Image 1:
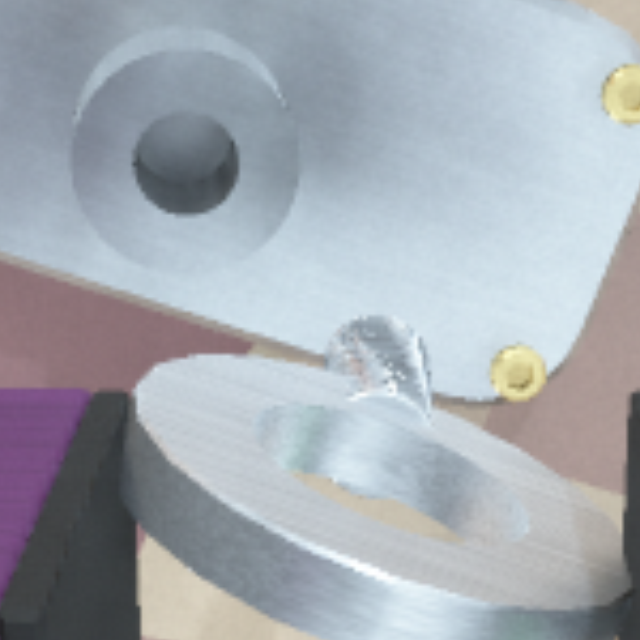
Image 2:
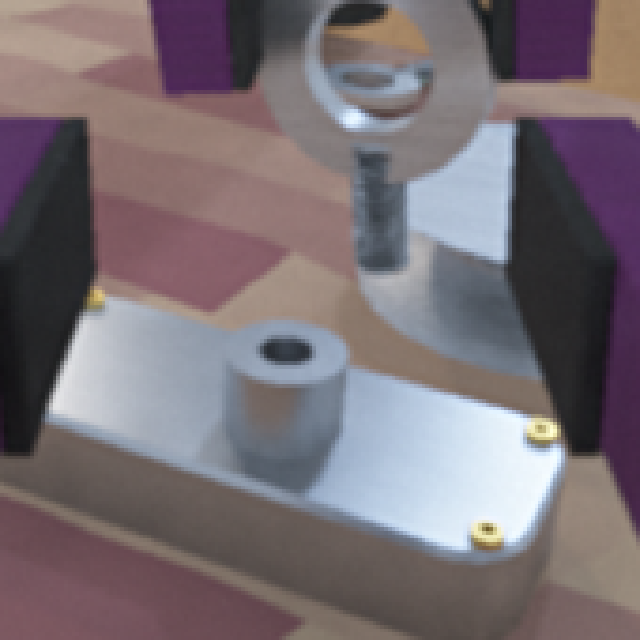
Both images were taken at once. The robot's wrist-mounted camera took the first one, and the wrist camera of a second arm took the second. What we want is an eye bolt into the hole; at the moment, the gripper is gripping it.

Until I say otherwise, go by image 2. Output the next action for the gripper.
Swing the eye bolt's back end 6 deg to the right, pivoting on its tip. Move the eye bolt 1.29 cm to the left and 1.13 cm further from the camera. Then slide it straight in.
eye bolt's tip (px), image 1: [376, 362]
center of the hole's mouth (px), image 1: [186, 164]
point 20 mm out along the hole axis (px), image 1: [194, 219]
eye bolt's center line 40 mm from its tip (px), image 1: [380, 576]
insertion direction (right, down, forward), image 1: [-0.12, -0.34, 0.93]
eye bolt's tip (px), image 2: [382, 264]
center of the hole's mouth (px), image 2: [286, 350]
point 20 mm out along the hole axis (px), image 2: [293, 232]
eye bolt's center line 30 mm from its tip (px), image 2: [374, 56]
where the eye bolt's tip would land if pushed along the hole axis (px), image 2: [370, 397]
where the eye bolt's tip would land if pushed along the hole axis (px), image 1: [346, 287]
